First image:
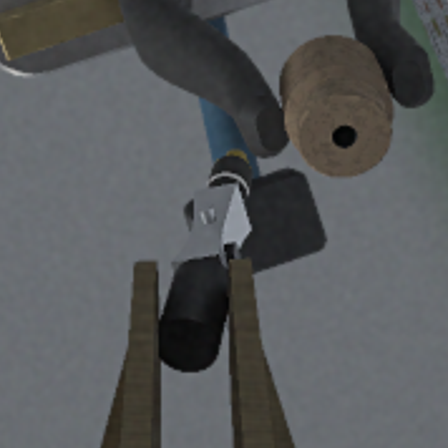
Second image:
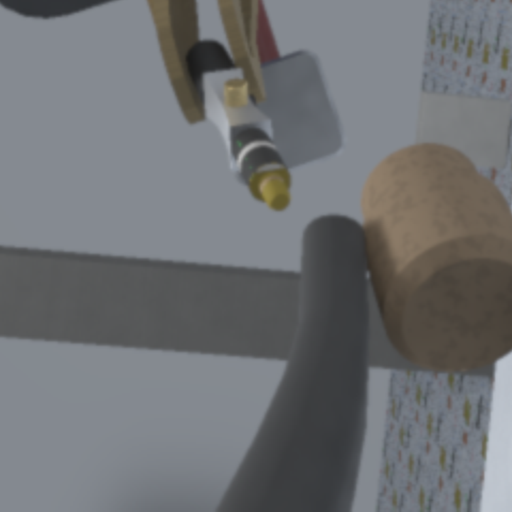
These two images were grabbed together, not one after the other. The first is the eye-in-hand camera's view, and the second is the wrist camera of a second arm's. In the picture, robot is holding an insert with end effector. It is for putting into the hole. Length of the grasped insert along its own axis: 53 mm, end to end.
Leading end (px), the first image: (236,157)
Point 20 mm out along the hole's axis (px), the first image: (359,192)
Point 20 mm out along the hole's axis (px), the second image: (389,120)
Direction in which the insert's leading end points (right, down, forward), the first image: [0.14, -0.47, 0.87]
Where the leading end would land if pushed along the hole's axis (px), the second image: (290,253)

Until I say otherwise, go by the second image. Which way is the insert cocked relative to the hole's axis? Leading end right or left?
Right
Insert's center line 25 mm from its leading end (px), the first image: (216,234)
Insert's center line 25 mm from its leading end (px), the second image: (240,125)
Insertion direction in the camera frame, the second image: [0.16, 0.40, -0.90]
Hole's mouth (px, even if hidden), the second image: (420,194)
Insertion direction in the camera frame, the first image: [-0.02, -0.47, 0.88]
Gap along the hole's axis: 12.1 mm
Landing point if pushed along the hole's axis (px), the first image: (233,125)
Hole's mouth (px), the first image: (344,136)

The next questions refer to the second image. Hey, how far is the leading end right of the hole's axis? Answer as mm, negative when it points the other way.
-19.0

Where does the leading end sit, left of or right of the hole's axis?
Left
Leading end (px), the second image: (280,202)

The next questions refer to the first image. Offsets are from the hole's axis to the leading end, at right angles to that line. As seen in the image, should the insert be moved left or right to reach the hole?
Right

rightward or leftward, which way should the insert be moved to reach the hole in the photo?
rightward

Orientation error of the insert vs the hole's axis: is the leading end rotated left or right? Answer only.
Right

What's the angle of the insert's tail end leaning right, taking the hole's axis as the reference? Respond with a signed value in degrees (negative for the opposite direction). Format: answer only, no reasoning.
-9
